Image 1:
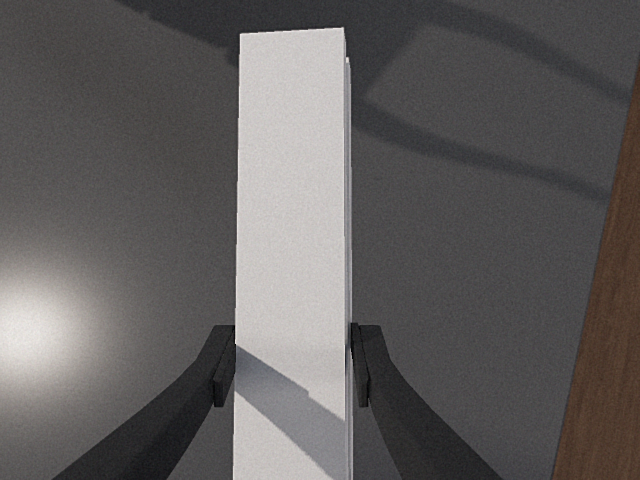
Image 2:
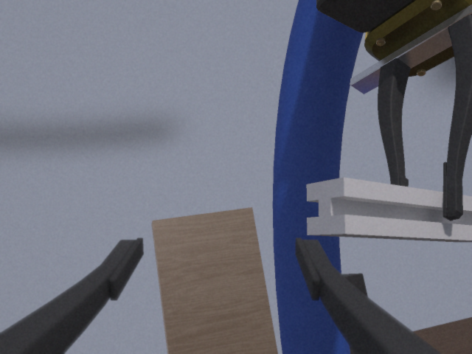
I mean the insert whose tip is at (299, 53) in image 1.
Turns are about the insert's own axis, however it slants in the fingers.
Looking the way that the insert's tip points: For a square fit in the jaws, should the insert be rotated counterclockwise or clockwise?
clockwise
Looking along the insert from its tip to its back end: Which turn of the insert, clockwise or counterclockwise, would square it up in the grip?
counterclockwise
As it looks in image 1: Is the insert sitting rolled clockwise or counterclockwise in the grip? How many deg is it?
7 degrees counterclockwise
